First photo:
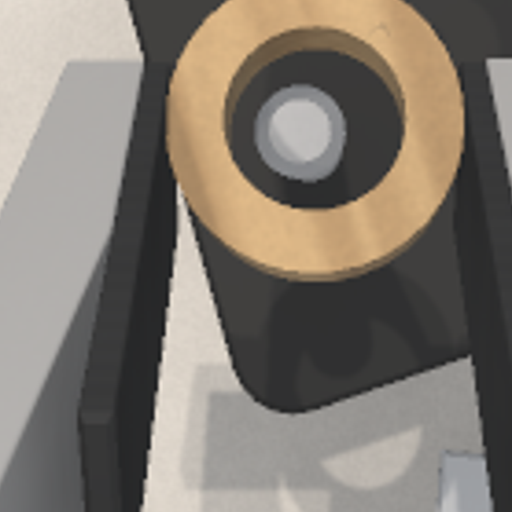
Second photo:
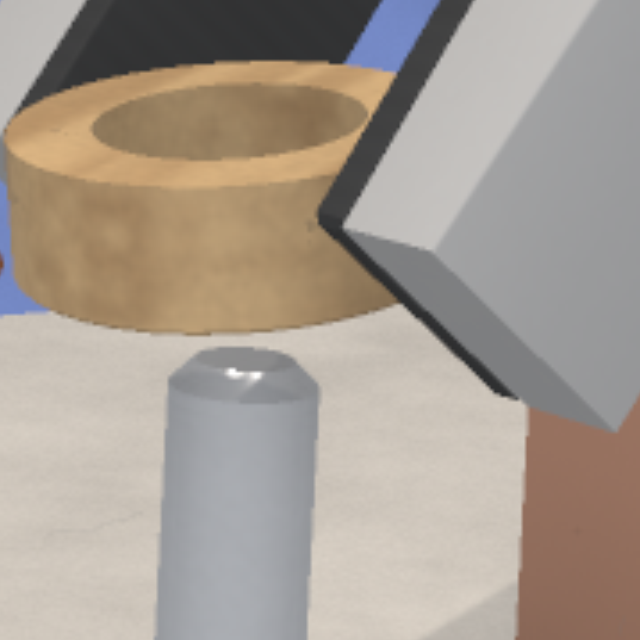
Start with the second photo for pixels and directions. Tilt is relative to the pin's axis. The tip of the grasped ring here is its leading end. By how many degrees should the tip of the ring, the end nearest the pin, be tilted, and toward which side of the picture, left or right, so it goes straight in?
6° to the left
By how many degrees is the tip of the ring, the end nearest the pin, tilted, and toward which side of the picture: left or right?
6° to the right
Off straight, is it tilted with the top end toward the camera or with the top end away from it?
Top toward
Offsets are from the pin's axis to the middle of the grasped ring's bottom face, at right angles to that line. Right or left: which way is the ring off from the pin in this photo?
It's off to the left.
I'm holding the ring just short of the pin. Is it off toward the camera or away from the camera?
It's off away from the camera.
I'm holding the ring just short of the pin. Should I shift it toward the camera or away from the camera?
I should shift it toward the camera.
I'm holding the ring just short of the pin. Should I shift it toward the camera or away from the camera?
I should shift it toward the camera.
